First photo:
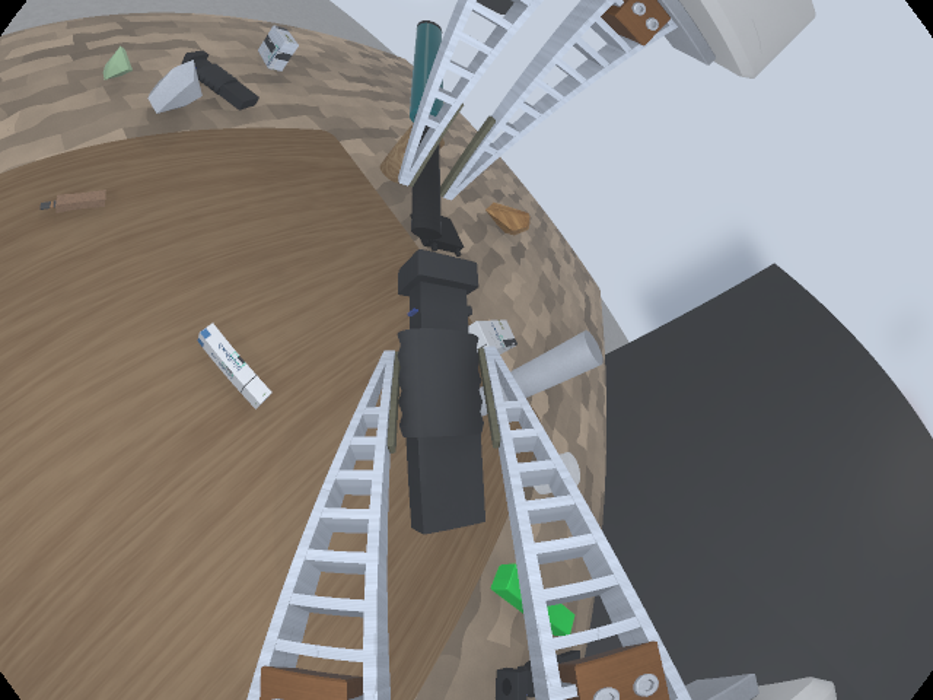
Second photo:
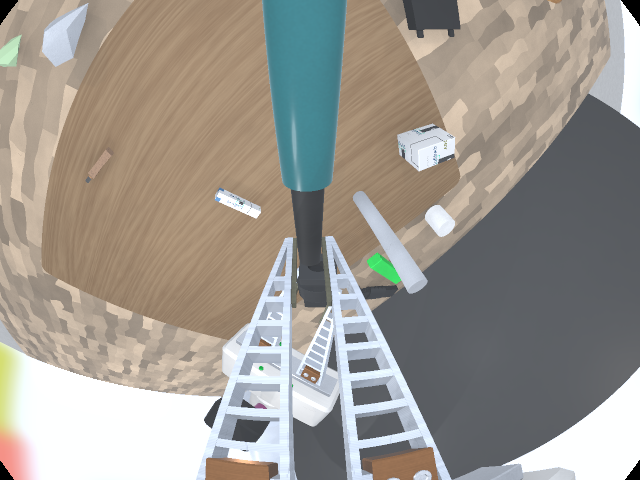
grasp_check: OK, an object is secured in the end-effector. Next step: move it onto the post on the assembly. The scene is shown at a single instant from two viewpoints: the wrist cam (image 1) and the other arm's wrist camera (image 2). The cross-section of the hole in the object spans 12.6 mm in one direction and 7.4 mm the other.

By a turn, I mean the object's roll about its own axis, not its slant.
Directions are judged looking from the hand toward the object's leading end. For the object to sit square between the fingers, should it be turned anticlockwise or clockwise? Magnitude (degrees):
anticlockwise, 29°
